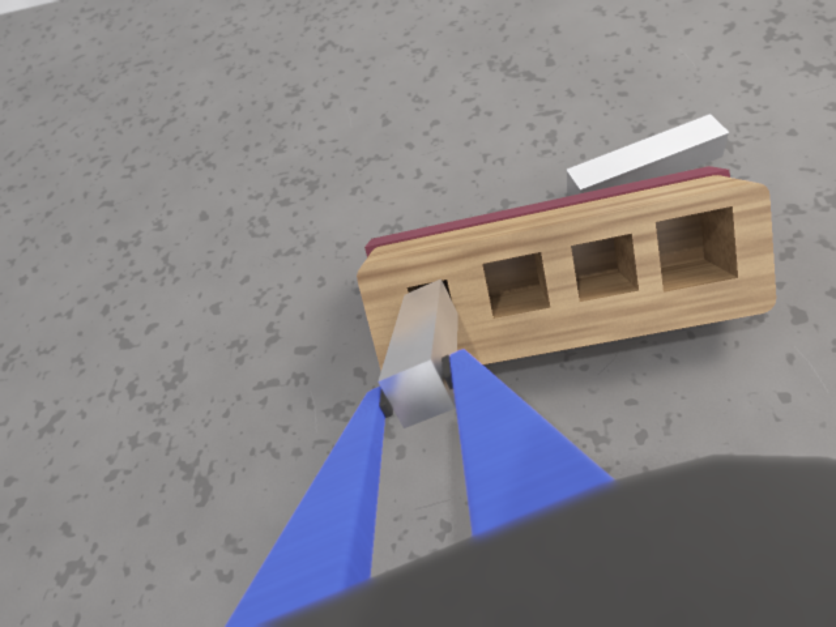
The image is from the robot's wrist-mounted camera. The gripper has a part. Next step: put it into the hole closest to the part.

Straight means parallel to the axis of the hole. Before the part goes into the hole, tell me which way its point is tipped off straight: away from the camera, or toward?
Toward

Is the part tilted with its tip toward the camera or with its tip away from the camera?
It's tilted 2° with its tip toward the camera.

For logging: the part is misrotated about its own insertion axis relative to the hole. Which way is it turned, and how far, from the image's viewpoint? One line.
counterclockwise 13 degrees

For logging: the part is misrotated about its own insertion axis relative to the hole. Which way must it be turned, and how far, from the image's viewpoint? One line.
clockwise 13 degrees
